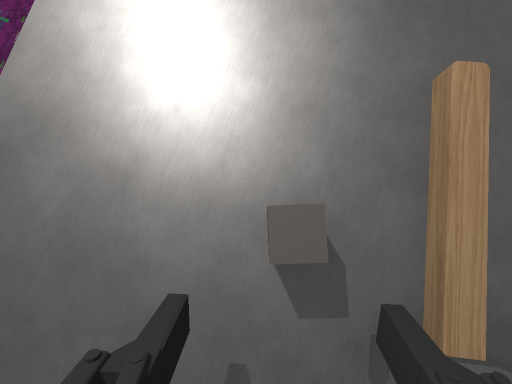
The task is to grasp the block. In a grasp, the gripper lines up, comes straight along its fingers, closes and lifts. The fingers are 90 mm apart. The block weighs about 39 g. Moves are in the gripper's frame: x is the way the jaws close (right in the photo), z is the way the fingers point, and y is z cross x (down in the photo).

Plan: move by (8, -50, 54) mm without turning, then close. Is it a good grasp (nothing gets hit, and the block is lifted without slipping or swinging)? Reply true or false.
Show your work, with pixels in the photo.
Open fingertips: (223, 187) and (367, 192)
Their height above the table: 23 mm
Way in: clear.
The fingers overlap it by 27 mm from their tips.
Width at the pads: 30 mm
Once gripped, the pads press on it head-on.
Weight: about 39 g
Center of mass: (293, 232)
The pads can hold that.
Answer: true
